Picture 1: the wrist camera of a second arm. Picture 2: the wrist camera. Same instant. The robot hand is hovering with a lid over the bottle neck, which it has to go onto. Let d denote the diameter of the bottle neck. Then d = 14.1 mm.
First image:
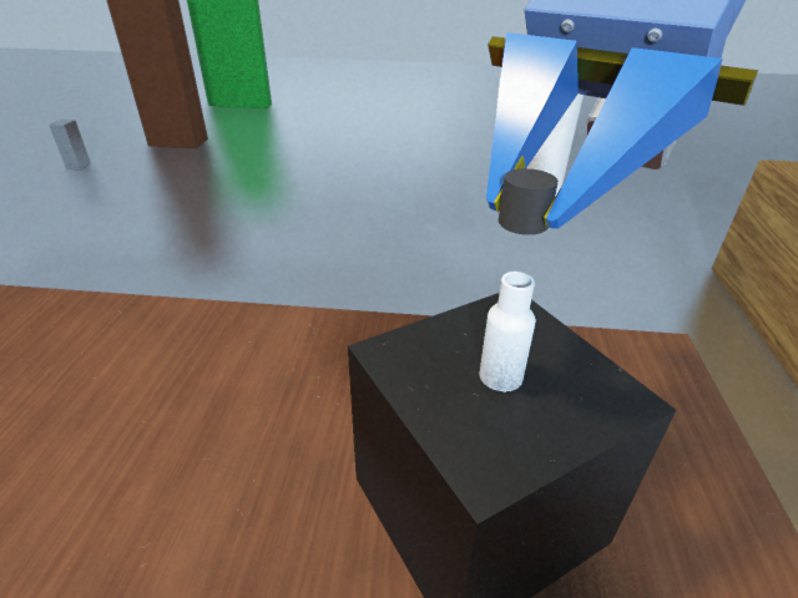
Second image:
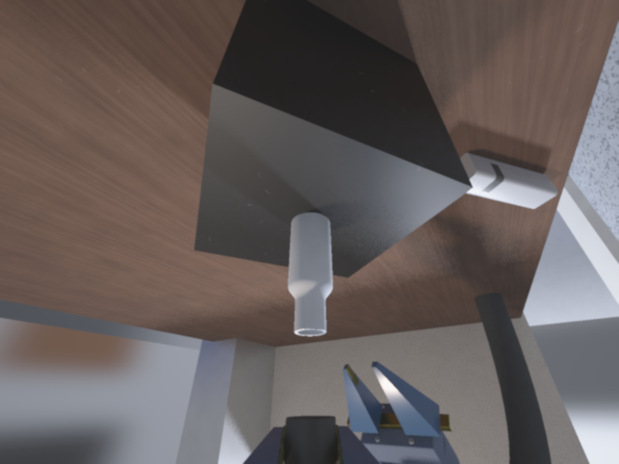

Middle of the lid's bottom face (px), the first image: (523, 223)
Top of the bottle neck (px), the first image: (518, 280)
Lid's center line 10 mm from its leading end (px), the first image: (527, 199)
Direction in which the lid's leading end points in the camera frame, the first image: [-0.01, 0.81, 0.59]
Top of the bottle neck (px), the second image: (310, 332)
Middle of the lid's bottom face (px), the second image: (310, 416)
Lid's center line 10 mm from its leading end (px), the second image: (310, 449)
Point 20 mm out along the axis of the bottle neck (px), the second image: (310, 385)
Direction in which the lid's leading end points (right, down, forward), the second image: [-0.01, -0.84, 0.54]
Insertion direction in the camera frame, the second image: [-0.01, -0.84, 0.54]
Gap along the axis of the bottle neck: 30.5 mm
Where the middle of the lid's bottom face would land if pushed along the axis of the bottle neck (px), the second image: (311, 335)
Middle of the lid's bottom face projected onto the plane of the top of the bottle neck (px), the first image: (512, 286)
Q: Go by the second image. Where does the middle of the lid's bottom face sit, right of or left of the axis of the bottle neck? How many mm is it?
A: 0.3 mm right
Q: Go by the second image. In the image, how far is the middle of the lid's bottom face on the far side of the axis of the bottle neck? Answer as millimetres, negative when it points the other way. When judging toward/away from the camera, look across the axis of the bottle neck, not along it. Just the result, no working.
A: 6.3
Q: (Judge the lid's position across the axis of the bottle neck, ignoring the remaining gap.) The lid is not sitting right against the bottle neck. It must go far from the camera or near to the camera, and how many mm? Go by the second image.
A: Near to the camera, by 6.3 mm.
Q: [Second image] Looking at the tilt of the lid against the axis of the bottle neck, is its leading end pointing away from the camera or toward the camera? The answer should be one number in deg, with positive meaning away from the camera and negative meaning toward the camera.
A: 0
